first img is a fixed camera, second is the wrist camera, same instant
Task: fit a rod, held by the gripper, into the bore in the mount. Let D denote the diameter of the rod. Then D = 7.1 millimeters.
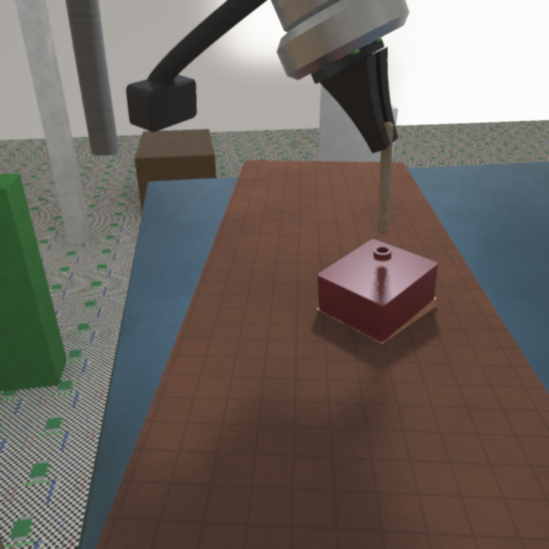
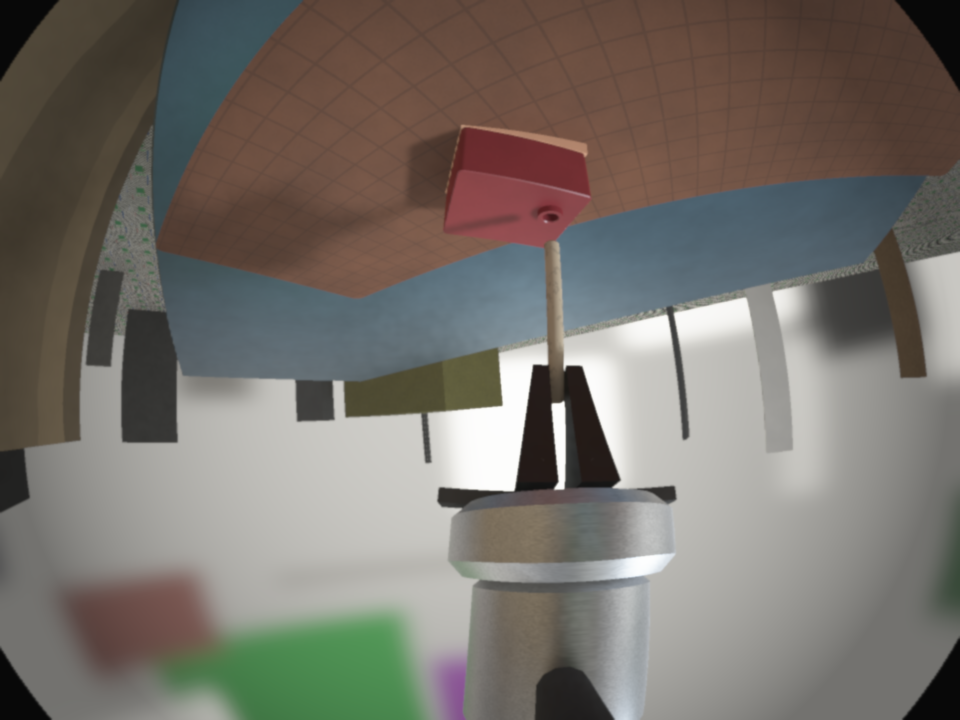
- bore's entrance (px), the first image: (382, 249)
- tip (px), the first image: (383, 232)
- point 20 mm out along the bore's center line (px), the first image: (383, 224)
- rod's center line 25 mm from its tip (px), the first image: (384, 198)
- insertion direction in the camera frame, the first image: [0.09, 0.83, 0.55]
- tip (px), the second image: (551, 242)
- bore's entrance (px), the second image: (550, 218)
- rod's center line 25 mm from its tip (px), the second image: (553, 291)
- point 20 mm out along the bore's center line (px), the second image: (552, 253)
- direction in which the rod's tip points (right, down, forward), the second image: [0.03, -0.99, 0.16]
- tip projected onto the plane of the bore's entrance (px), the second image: (549, 218)
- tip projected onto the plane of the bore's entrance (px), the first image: (382, 250)
